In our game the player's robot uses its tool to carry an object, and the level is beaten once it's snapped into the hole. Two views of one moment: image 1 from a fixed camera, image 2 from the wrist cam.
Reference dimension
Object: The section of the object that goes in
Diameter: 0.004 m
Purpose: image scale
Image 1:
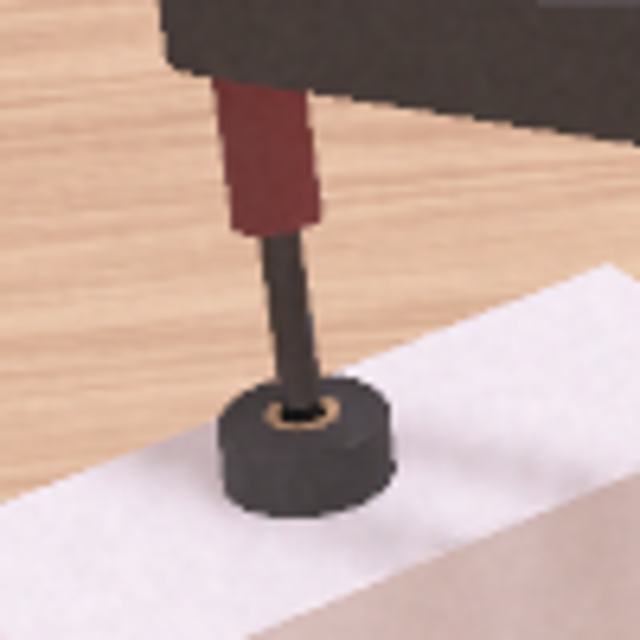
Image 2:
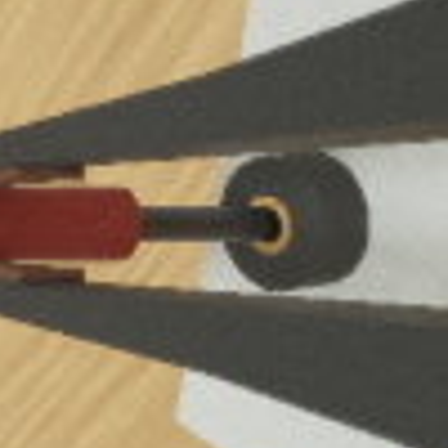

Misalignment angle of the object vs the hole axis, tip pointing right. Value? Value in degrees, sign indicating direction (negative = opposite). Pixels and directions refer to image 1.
1

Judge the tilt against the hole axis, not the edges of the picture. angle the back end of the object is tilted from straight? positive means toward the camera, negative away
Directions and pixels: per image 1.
-10°
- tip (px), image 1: (302, 408)
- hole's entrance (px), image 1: (302, 412)
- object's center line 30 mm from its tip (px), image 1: (260, 95)
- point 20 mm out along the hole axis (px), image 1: (281, 219)
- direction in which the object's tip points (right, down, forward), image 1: [0.10, 0.96, 0.25]
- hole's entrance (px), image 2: (267, 224)
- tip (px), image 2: (264, 224)
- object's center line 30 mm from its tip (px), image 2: (22, 224)
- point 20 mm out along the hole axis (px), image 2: (123, 247)
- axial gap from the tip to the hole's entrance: 0 mm
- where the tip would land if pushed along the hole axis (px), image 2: (267, 223)
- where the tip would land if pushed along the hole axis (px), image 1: (303, 411)

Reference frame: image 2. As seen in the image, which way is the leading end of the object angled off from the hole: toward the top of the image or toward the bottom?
bottom

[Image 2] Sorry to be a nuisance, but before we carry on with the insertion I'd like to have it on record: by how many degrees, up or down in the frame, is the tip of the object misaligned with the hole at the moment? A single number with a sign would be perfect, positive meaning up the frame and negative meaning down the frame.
-8°
